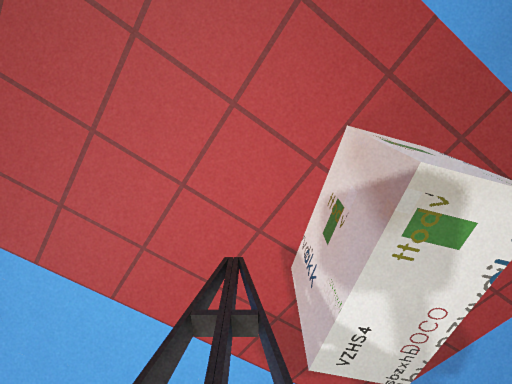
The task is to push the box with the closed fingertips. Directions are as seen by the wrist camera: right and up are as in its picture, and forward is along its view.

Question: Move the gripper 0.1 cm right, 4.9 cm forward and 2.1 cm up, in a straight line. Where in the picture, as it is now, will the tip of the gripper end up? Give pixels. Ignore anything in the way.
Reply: [242, 202]

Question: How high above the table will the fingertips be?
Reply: 1.0 cm

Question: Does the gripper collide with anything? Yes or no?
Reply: No
